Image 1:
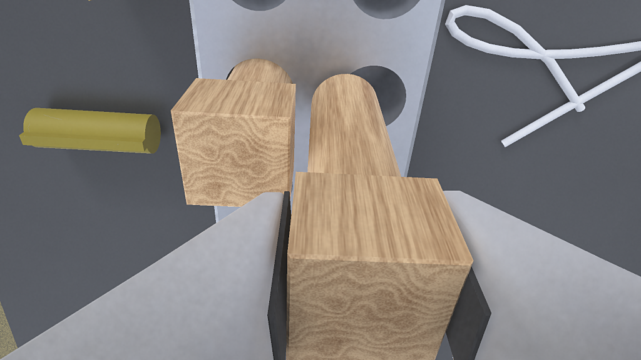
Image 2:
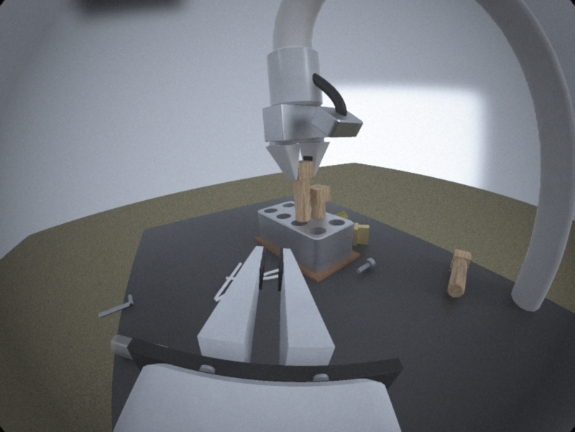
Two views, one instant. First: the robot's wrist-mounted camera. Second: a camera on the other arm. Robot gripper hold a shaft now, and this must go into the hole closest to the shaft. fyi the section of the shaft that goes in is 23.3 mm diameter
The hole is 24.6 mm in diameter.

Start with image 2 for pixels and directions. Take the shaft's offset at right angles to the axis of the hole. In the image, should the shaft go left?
Yes

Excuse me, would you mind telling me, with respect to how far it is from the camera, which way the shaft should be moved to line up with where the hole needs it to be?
Nearer the camera

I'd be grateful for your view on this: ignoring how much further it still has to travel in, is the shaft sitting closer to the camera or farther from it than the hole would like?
farther

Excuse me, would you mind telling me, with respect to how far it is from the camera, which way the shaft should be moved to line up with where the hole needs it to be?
Nearer the camera
